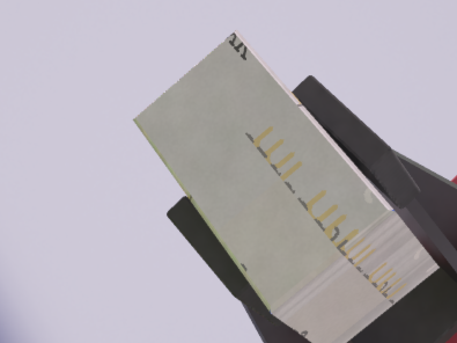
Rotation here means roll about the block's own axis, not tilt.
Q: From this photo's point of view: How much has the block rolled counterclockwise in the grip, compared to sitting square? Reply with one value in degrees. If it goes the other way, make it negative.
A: -4
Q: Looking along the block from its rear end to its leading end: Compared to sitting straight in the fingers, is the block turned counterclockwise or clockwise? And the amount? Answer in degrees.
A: 4° counterclockwise
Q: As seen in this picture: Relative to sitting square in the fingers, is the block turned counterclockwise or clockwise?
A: Clockwise
